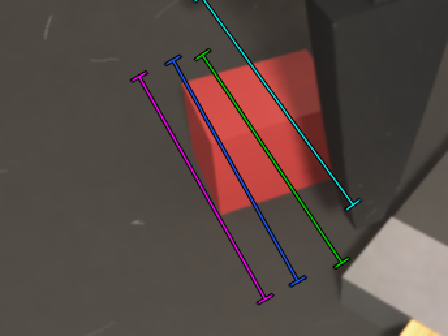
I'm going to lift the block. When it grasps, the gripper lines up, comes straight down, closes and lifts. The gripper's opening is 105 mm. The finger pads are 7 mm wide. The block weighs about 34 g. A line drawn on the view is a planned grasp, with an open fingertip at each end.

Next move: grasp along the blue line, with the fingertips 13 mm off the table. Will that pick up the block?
Yes.
